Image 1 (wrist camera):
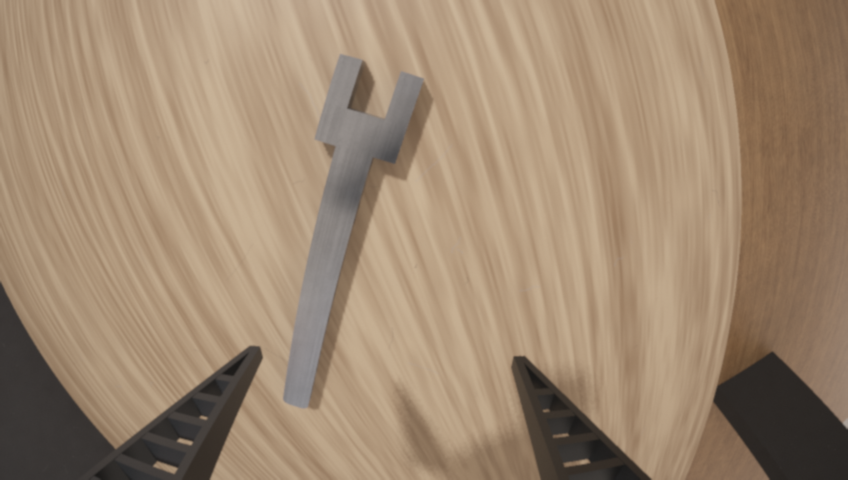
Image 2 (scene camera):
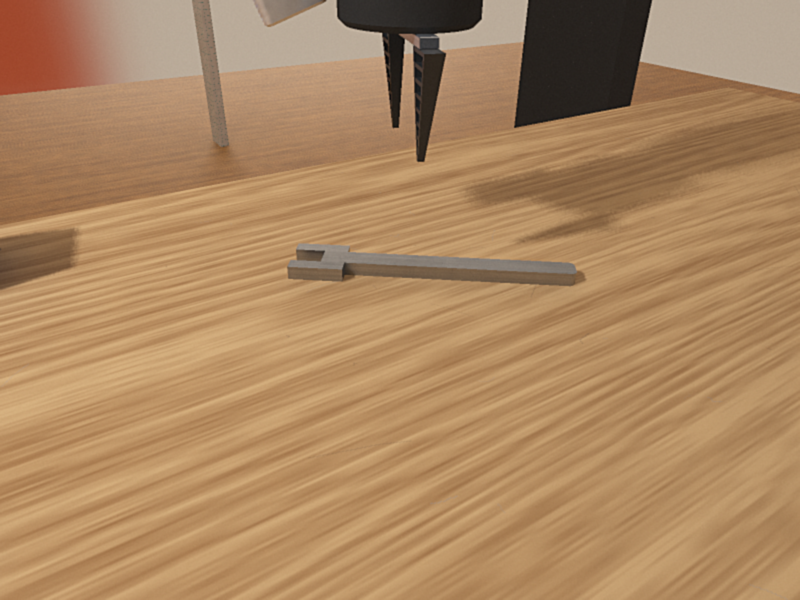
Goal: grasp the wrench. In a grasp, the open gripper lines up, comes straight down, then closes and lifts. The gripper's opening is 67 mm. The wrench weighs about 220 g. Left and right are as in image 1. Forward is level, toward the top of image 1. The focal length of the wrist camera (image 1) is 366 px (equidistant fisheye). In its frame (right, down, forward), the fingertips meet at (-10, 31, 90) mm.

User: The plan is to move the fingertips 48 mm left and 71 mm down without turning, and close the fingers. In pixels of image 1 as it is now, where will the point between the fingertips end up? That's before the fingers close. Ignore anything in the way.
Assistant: (289, 251)

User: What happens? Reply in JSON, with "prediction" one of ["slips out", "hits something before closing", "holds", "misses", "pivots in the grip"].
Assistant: {"prediction": "holds"}

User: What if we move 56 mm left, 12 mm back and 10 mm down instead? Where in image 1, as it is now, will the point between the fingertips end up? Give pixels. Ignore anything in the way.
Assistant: (221, 359)

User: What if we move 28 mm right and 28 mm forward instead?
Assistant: (502, 261)

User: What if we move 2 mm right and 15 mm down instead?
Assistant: (396, 328)

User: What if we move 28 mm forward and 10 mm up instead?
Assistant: (371, 286)

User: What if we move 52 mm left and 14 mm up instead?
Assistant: (184, 379)

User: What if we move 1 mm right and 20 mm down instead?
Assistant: (393, 318)

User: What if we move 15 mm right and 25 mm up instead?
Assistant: (450, 438)
